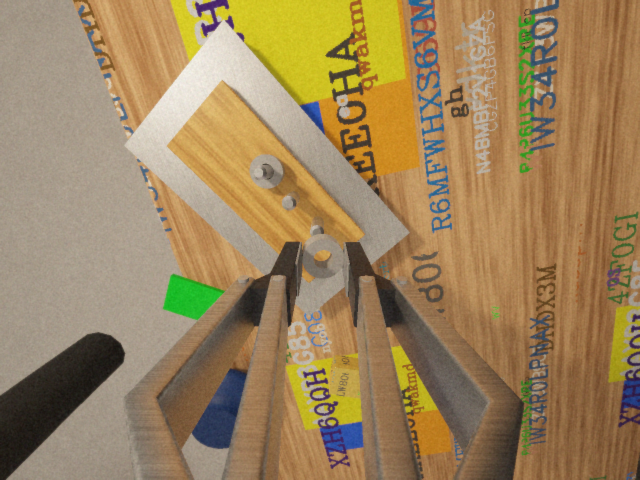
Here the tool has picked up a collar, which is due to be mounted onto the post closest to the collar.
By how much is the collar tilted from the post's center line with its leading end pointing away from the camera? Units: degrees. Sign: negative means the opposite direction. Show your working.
Leading end at (321, 252)
10 mm back along its center line: (323, 258)
If it were straight, that would be at (321, 257)
The difference has a component of 0.3 px away from the camera
At about 1.54 px/mm, that's 0.3 / 1.54 = 0.2 mm
Its rear end leans asin(0.2 / 10) = 1° that way, so its leading end points towards the camera
So: -1

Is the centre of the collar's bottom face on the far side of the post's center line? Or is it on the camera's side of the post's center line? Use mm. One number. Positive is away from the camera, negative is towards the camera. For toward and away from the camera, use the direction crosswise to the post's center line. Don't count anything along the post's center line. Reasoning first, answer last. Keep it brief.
Leading end at (321, 252), post at (316, 232)
Gap along the axis ≈ 21.8 mm
Pushed straight on, it lands at (321, 242)
Its miss has a component of 9.6 px away from the camera
Scale that way ≈ 1.33 px/mm
Offset = 9.6 / 1.33 = 7.2 mm
So: 7.2
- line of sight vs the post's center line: 15°
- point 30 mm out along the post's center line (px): (315, 245)
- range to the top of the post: 18.7 cm
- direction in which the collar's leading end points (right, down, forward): [-0.09, -0.30, 0.95]
